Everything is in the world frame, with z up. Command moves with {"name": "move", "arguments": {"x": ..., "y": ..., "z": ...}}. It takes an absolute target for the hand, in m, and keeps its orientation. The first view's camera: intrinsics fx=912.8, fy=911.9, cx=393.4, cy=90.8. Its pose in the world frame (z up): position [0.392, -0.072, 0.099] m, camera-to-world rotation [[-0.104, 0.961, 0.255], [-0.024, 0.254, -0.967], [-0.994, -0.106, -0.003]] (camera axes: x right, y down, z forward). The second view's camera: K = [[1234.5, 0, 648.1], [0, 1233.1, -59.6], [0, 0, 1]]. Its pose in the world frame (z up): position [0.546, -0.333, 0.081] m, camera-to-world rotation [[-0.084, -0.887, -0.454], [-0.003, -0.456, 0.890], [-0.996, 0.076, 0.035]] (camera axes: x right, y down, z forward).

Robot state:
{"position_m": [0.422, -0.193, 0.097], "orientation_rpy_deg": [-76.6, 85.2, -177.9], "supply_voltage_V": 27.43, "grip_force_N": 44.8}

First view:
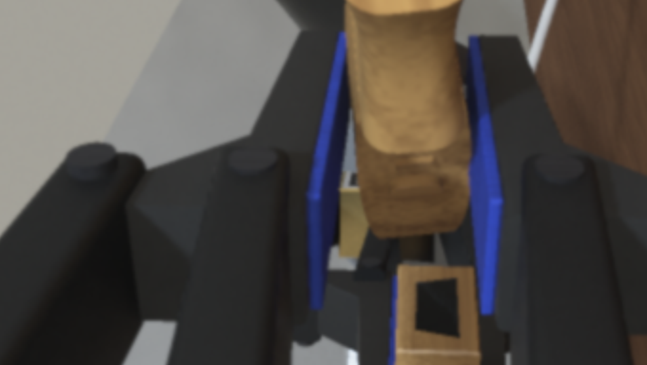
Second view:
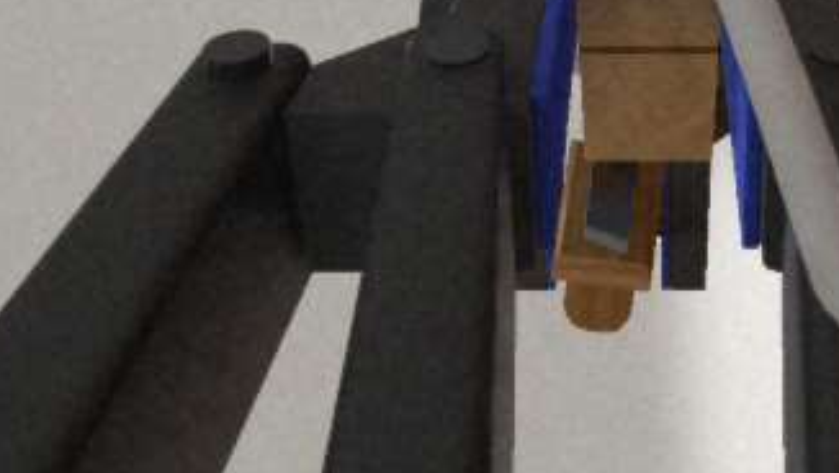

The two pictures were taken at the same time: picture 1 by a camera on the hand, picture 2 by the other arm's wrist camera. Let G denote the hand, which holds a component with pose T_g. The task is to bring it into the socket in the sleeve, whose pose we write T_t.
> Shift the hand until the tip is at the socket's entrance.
{"name": "move", "arguments": {"x": 0.435, "y": -0.192, "z": 0.092}}
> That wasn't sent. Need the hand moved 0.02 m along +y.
{"name": "move", "arguments": {"x": 0.422, "y": -0.173, "z": 0.097}}
